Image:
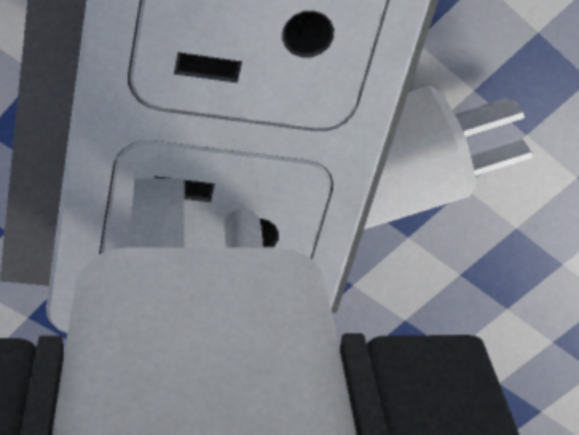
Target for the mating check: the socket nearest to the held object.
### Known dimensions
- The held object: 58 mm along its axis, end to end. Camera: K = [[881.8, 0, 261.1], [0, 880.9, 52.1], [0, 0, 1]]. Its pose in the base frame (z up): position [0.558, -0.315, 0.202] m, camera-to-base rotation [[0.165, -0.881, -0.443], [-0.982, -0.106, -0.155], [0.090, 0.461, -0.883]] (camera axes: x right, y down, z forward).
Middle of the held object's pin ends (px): (197, 220)
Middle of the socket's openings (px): (213, 232)
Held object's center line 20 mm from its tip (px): (200, 335)
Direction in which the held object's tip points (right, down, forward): [-0.08, -0.48, 0.88]
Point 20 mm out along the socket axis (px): (220, 344)
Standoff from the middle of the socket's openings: 0 mm
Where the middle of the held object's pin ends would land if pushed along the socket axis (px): (197, 219)
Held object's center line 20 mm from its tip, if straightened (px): (202, 333)

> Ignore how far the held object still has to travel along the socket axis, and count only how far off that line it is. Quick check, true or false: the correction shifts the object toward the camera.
False

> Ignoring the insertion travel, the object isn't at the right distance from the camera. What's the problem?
It's too close to the camera.

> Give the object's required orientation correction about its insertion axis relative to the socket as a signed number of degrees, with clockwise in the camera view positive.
8°

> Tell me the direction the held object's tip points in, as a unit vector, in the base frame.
[0.02, -0.01, -1.00]

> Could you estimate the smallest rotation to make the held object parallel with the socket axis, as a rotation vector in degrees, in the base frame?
[1, 1, 0]

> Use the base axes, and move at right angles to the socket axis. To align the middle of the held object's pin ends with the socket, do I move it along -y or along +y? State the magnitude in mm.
-y, 2 mm

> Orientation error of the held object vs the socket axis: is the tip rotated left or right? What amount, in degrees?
Right, 1°
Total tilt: 1°
